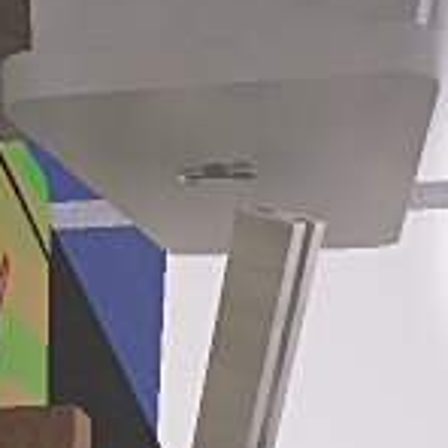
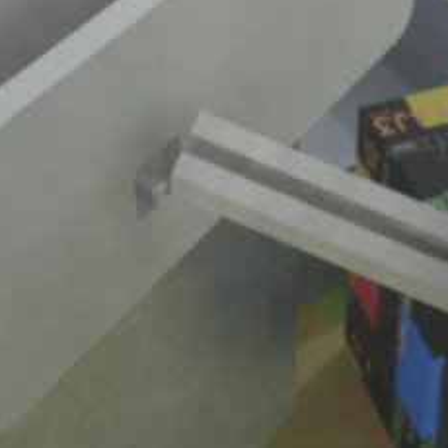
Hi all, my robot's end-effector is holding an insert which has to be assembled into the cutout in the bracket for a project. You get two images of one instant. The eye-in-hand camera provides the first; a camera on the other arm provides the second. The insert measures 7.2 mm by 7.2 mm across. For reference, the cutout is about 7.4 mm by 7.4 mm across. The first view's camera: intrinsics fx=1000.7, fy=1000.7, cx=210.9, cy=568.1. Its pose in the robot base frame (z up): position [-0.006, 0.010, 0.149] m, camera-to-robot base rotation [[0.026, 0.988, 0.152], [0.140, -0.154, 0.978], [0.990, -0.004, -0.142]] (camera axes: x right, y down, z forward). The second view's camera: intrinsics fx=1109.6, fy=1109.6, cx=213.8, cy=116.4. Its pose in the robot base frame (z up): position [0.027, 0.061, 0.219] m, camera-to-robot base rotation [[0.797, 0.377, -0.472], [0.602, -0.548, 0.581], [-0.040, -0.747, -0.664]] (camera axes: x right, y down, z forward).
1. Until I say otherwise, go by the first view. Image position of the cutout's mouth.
(214,173)

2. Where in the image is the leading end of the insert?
(281,215)

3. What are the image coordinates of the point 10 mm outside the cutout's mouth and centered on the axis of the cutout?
(216,267)

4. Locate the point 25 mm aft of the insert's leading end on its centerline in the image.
(236,431)

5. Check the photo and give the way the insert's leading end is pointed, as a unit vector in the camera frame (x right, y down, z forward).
[0.18, -0.87, -0.45]

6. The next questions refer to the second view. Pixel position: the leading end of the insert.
(186,153)

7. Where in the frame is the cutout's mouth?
(159,179)

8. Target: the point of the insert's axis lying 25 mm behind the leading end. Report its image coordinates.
(416,250)

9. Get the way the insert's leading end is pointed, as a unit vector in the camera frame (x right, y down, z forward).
[-0.92, -0.38, 0.11]

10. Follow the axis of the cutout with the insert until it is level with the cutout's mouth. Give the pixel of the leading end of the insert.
(148,134)

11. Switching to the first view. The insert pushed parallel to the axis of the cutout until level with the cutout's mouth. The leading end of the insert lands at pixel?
(281,166)

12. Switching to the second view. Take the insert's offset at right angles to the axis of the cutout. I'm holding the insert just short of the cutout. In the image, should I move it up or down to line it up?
down

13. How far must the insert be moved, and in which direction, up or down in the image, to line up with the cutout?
3.7 mm down

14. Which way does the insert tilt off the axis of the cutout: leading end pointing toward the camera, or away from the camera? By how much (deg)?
Toward, 22 degrees

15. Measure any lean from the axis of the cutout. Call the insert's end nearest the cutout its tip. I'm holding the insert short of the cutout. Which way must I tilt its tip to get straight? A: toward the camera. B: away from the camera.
B

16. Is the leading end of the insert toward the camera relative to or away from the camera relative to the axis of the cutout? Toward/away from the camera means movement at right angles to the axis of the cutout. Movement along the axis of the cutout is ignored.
Toward

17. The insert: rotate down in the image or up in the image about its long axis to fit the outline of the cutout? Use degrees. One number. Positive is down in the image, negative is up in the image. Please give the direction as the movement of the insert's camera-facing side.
-23

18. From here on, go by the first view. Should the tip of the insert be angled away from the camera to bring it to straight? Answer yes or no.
yes
